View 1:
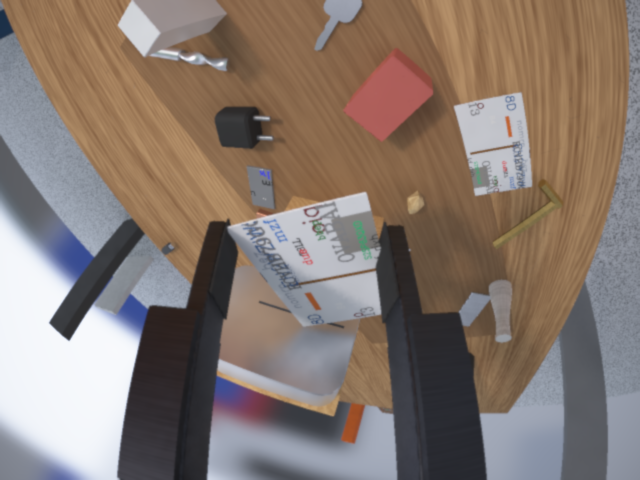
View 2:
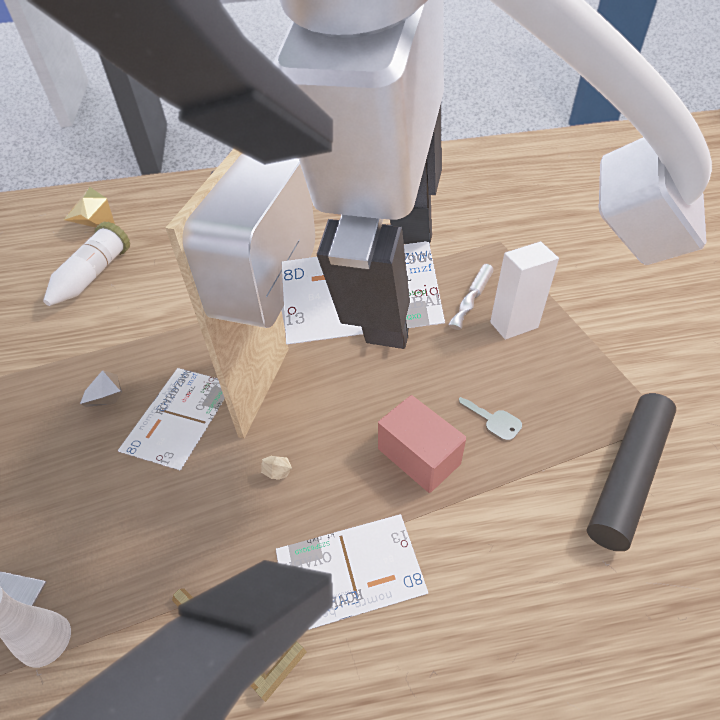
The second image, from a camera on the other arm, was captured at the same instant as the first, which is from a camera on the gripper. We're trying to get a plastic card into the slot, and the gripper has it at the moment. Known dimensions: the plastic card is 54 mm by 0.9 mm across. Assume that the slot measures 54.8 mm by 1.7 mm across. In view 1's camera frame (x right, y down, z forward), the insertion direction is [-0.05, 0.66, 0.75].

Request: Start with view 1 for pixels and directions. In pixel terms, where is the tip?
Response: (348, 319)
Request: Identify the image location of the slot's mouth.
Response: (300, 314)
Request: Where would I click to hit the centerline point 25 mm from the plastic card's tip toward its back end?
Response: (336, 297)
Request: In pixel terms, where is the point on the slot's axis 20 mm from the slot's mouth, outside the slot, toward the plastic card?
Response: (300, 298)
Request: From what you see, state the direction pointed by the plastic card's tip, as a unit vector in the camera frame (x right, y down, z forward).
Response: [0.30, 0.64, 0.70]
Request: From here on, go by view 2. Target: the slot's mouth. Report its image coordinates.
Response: (283, 267)
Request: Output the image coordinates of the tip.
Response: (283, 301)
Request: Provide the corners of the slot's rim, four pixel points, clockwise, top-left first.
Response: (298, 239), (299, 241), (266, 297), (266, 295)
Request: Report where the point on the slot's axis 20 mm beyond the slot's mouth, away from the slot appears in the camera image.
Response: (315, 272)
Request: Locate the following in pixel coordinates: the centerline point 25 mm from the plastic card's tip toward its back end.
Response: (327, 295)
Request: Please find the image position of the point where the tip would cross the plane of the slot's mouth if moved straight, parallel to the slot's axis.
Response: (265, 298)
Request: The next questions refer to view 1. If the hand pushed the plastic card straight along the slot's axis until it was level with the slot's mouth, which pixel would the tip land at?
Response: (345, 327)
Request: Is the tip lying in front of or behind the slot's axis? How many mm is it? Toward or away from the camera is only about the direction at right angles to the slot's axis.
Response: 4 mm in front
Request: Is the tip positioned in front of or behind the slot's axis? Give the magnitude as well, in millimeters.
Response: 4 mm in front
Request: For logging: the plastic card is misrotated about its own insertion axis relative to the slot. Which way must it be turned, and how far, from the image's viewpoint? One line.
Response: clockwise 17.0 degrees
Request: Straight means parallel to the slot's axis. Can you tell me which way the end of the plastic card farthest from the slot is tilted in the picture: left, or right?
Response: Left
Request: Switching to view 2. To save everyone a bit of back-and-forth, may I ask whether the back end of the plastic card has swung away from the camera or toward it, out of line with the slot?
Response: Away
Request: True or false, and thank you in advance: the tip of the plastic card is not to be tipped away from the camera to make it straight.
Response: False
